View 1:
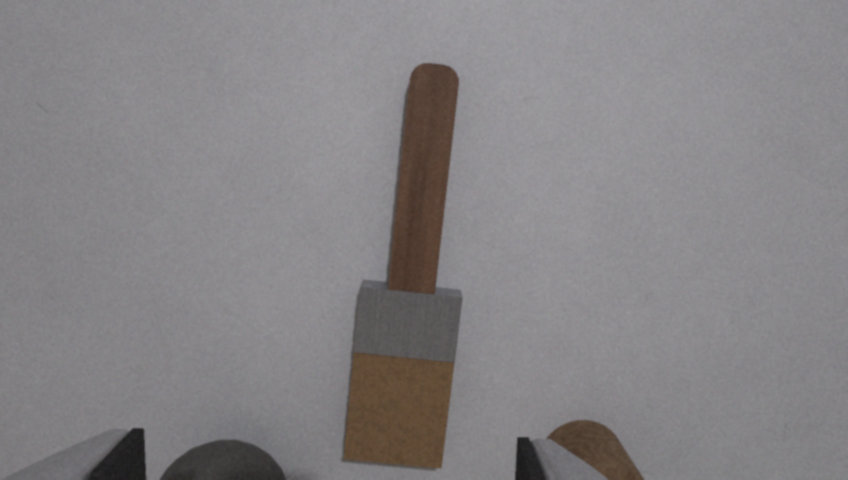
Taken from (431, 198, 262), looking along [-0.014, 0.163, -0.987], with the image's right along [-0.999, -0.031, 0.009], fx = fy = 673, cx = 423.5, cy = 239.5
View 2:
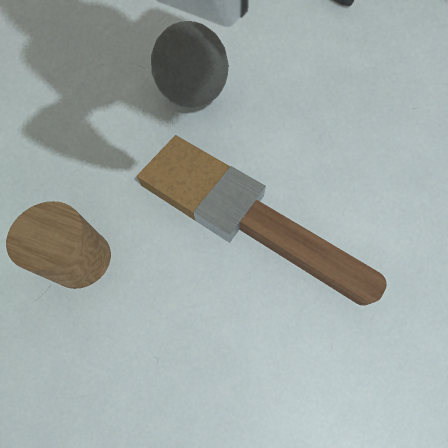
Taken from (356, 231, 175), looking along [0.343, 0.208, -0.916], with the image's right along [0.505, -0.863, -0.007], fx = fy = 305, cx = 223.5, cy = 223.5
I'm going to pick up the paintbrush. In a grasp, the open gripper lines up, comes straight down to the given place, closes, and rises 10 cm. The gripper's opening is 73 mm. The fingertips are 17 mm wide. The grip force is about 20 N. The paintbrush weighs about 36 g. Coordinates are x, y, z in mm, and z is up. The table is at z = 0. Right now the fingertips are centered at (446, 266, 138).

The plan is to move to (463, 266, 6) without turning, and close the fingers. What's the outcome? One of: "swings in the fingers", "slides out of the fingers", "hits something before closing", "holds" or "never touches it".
hits something before closing
